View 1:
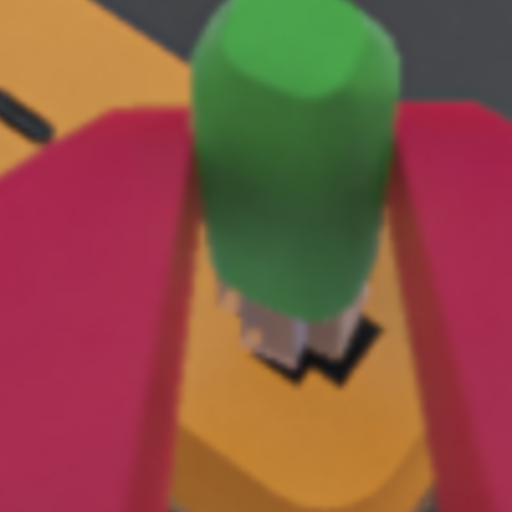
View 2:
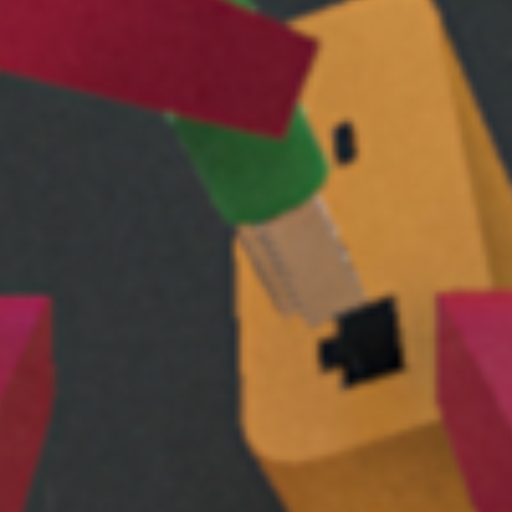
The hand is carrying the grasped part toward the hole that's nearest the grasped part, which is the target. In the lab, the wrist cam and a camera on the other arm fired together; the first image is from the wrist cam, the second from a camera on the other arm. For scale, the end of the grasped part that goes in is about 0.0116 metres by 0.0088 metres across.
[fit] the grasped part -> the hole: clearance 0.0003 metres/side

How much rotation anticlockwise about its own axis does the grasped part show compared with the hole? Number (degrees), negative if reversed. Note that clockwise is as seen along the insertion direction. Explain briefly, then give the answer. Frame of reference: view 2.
Across its leading end, its midline runs from (287, 302) to (364, 266)
Matched to the hole, that would run from (286, 297) to (366, 271)
So it's rolled about 11° anticlockwise
Final answer: 11
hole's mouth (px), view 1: (310, 321)
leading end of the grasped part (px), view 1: (293, 301)
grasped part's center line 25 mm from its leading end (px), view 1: (293, 202)
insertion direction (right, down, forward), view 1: [-0.01, 0.48, 0.88]
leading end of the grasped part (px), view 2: (326, 284)
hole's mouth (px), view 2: (369, 341)
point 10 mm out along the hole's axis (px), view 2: (335, 274)
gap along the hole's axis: 8.5 mm
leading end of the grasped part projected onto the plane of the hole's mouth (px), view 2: (355, 340)
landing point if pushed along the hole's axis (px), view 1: (293, 329)
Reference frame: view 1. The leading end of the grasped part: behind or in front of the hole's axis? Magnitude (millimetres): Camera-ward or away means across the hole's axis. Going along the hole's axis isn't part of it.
in front, 0.8 mm
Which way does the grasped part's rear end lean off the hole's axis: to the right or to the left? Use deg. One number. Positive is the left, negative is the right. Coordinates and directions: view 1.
0
